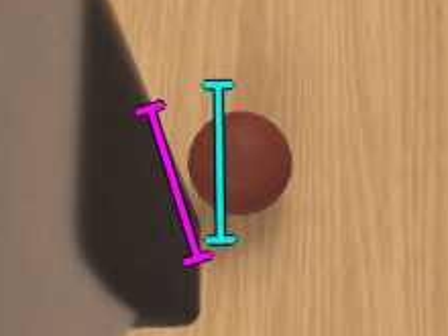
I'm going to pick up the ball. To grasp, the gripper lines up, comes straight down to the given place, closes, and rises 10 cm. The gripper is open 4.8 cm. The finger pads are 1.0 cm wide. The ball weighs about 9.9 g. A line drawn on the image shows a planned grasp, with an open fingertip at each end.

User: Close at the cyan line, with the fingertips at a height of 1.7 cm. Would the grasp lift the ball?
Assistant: Yes.
